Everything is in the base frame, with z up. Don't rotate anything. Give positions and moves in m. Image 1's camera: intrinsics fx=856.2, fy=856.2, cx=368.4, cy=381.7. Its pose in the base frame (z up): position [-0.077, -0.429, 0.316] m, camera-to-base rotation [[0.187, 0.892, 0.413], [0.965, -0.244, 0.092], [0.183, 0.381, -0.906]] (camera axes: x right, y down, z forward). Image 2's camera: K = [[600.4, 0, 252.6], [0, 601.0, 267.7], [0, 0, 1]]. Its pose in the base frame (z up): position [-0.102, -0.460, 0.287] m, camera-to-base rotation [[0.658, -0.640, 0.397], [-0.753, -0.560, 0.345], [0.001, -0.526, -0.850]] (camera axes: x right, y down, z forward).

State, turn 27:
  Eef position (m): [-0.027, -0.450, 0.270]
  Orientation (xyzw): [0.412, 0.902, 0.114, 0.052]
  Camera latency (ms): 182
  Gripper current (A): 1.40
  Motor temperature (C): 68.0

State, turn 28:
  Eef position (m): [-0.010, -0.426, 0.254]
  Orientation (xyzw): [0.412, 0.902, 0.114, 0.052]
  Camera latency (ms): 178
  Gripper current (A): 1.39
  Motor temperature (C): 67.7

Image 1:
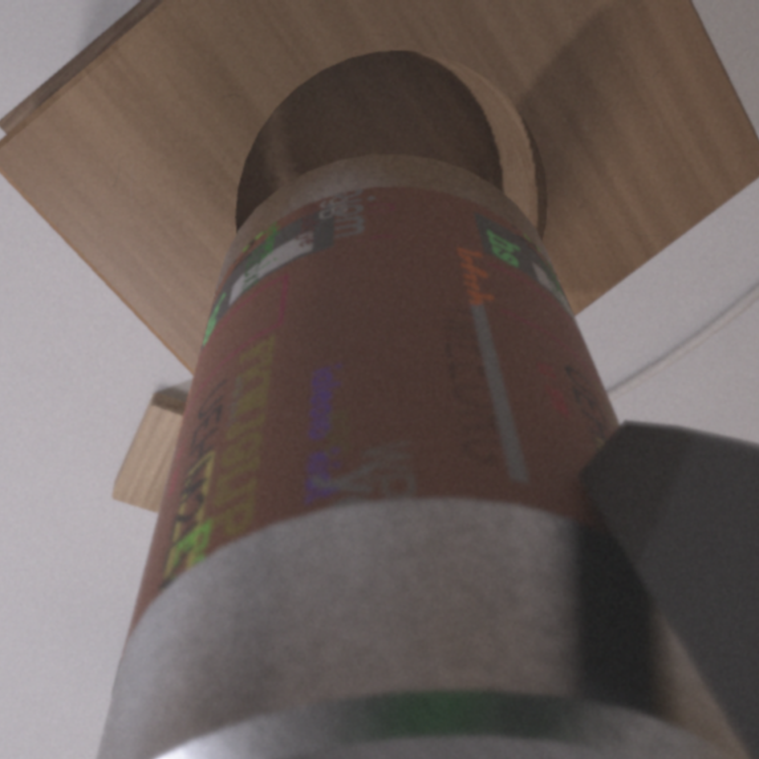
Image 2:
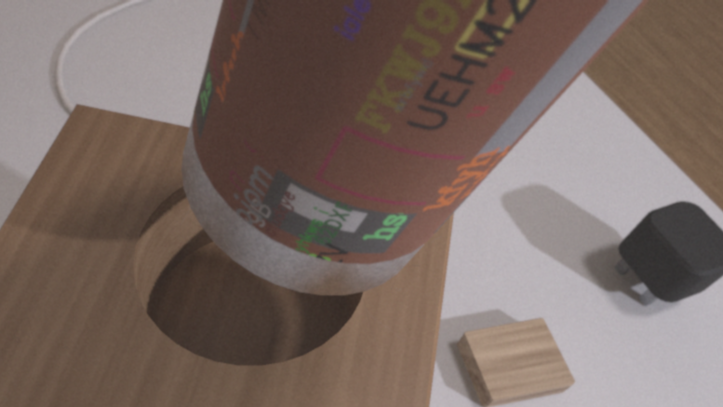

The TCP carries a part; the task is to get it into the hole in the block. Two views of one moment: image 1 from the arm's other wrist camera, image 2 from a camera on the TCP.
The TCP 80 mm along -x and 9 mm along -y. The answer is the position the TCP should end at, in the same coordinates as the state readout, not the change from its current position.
[-0.090, -0.435, 0.254]
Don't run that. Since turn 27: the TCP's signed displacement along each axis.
[0.017, 0.024, -0.016]
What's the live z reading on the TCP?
0.254
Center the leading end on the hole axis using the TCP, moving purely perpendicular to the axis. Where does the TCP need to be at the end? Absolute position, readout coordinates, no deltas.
[-0.018, -0.416, 0.254]
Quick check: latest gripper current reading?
1.39 A
